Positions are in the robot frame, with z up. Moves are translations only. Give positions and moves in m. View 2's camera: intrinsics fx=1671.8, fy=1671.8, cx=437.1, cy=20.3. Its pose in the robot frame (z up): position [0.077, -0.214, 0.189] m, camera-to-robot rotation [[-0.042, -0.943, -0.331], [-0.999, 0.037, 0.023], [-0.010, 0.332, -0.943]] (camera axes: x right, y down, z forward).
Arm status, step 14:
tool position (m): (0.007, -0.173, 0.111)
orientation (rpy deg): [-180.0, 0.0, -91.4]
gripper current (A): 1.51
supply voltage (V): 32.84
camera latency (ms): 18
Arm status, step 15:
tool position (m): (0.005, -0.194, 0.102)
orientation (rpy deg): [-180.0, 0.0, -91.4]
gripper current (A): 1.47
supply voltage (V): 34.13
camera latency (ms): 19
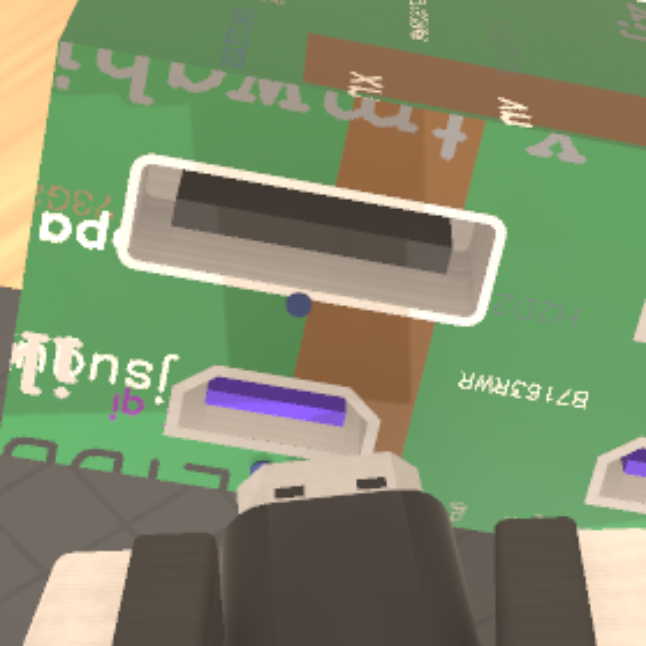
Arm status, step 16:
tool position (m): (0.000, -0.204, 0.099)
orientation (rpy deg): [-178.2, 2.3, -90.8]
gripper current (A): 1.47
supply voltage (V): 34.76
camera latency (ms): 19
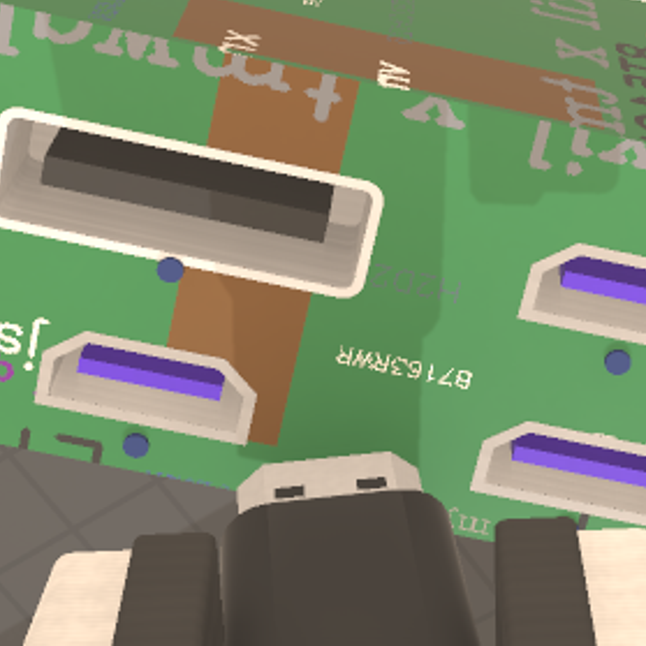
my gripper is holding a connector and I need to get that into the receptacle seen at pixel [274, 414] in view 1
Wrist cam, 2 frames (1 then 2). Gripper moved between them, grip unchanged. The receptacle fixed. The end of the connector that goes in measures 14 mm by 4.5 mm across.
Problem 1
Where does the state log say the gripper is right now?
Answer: (0.000, -0.204, 0.099)
